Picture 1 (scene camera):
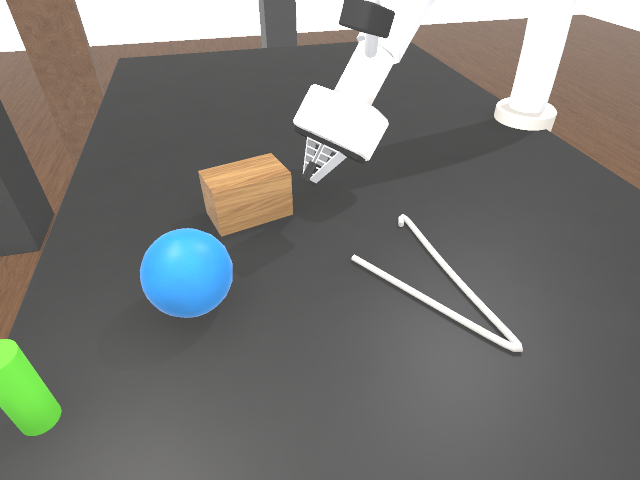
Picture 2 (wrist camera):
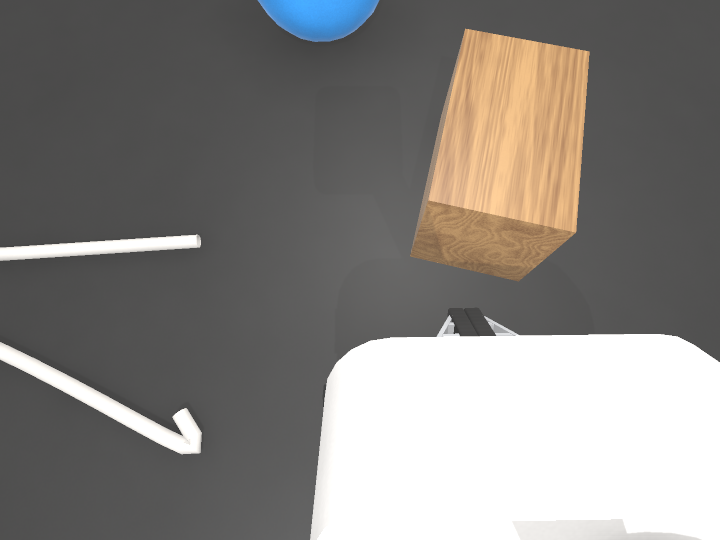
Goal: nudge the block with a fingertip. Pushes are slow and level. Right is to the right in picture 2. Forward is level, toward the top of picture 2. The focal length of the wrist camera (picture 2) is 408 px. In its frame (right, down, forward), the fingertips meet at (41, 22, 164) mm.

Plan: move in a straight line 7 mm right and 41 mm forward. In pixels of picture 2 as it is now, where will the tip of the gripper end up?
(469, 233)

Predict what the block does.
It slides along with almost no turn.

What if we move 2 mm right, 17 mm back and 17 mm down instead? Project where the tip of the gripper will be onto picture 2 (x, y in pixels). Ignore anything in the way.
(460, 374)

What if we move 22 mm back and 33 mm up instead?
(493, 374)

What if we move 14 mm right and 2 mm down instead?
(494, 327)

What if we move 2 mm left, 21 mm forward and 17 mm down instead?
(444, 288)

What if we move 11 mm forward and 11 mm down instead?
(453, 305)
